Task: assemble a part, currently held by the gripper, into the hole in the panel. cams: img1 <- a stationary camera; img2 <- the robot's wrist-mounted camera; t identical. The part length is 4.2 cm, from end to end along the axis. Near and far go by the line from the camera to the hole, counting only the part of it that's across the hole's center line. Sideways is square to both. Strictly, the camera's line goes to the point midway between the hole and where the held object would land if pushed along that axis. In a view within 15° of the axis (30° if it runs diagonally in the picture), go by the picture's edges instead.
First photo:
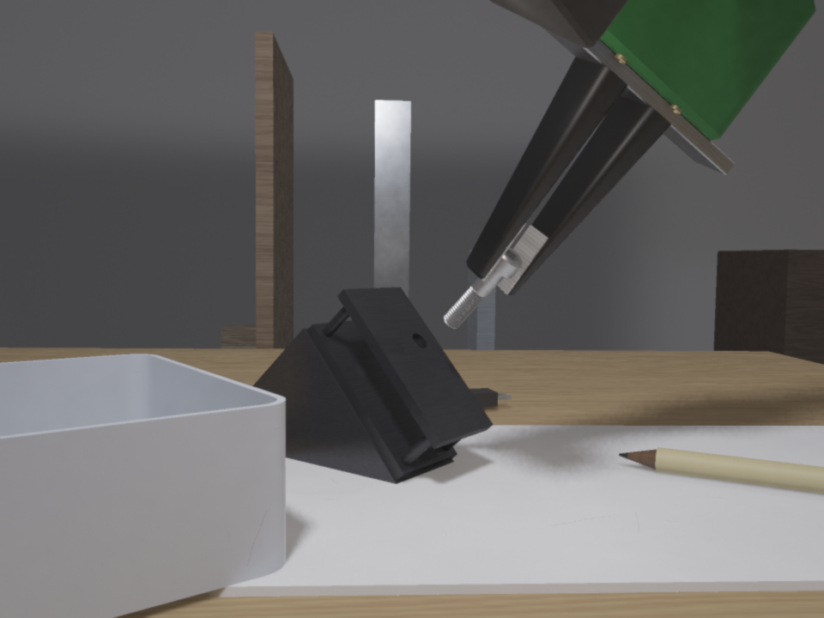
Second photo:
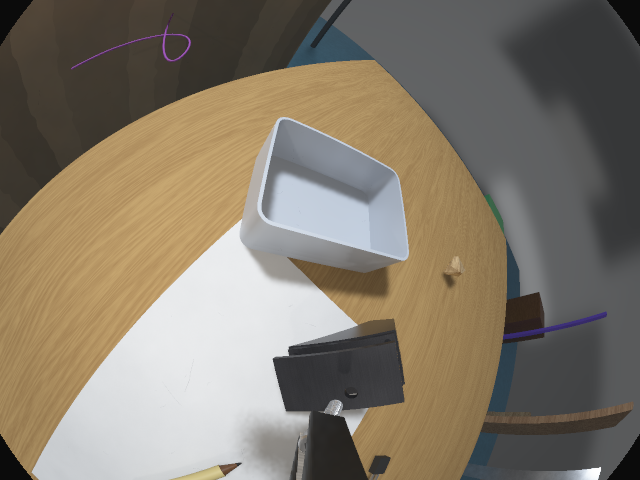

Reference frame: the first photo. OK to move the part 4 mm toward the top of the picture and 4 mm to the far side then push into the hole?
Not yet. Tilt the part's tail end 3° toward the bottom of the picture and 3° to the far side, pivoting on its tip. Then make that move, and slide it straight in.

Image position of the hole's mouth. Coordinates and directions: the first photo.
[419, 340]

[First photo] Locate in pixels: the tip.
[450, 322]

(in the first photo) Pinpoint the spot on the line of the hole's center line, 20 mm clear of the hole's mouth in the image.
[447, 313]

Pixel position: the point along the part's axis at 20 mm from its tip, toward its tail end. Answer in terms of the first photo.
[478, 291]

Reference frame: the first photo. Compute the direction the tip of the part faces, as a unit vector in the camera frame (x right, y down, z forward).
[-0.55, 0.65, 0.52]

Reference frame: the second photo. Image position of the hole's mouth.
[351, 392]

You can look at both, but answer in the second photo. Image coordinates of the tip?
[335, 405]

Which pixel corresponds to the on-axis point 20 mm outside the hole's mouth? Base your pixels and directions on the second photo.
[344, 408]

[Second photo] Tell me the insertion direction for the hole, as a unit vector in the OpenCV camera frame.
[0.29, 0.18, 0.94]

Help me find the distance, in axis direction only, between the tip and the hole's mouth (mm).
20

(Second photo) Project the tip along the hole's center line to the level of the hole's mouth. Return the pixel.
[343, 390]

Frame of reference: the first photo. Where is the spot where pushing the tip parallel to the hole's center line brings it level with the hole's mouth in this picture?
[422, 349]

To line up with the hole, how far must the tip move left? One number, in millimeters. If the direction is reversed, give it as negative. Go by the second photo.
-5

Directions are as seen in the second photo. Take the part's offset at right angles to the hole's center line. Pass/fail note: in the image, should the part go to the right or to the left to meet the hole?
To the right
